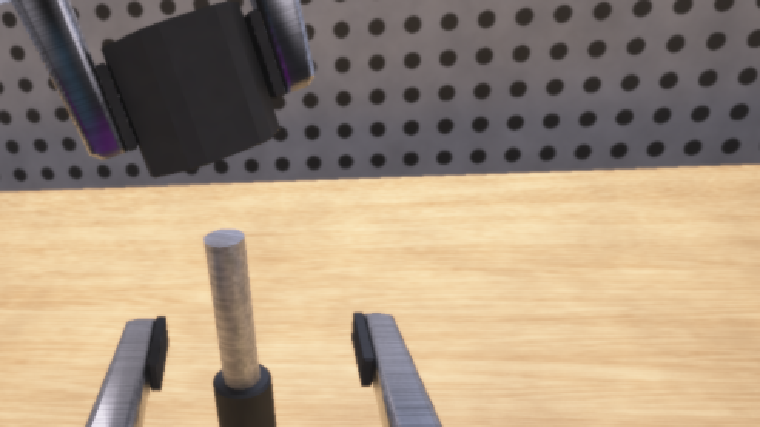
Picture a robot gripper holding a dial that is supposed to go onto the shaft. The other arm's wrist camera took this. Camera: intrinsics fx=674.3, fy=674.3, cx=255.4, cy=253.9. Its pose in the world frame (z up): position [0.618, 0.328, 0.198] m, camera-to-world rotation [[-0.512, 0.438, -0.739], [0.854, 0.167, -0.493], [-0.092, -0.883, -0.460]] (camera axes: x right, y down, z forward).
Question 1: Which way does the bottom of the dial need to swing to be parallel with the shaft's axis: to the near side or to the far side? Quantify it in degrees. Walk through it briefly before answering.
If it were straight, the dial would be seen about 71° from end-on
It's seen about 84° from end-on
Its top leans 84 - 71 = 13° to the far side, so its bottom points to the near side
Answer: Far side, 13°

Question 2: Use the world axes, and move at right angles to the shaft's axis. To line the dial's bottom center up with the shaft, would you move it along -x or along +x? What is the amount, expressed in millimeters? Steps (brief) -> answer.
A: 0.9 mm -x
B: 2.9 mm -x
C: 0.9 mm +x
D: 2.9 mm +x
Move right ≈ -0.5 mm, along [-0.59, 0.81, 0.00]
Move to the far side ≈ 4.0 mm, along [-0.81, -0.59, 0.00]
x: -0.5 × -0.59 + 4.0 × -0.81 = -2.9 mm
Answer: B

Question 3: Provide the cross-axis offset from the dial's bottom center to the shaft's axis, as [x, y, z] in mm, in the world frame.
[-2.9, -2.8, 0.0]

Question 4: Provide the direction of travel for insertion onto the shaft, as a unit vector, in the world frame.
[0.00, 0.00, -1.00]

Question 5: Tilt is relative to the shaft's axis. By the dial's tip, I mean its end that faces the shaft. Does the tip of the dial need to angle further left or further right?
Further left

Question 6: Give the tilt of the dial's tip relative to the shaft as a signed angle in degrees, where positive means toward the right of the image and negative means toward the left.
+13°

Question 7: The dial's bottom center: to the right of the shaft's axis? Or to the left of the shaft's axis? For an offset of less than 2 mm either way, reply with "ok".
ok

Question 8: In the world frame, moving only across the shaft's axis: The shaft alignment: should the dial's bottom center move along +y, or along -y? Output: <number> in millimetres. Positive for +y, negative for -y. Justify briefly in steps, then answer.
Move right ≈ -0.5 mm, along [-0.59, 0.81, 0.00]
Move to the far side ≈ 4.0 mm, along [-0.81, -0.59, 0.00]
y: -0.5 × 0.81 + 4.0 × -0.59 = -2.8 mm
Answer: -2.8

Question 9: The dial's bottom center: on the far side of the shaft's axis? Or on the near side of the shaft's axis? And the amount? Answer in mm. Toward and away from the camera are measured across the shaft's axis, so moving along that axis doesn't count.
Near side, 4.0 mm

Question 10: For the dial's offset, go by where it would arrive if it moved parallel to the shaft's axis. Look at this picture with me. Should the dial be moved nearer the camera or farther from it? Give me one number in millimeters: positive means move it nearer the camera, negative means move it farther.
-4.0 mm

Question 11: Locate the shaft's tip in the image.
(224, 237)

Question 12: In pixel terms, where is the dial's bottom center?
(216, 153)

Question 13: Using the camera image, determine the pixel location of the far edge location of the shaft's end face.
(223, 228)

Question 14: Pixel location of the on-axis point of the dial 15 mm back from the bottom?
(186, 68)

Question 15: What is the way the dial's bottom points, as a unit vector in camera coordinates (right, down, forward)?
[0.32, 0.91, 0.26]

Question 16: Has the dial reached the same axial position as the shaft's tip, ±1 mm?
No

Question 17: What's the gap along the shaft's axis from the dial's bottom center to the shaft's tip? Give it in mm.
18.2 mm

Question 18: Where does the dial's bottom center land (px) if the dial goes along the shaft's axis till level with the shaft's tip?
(228, 246)
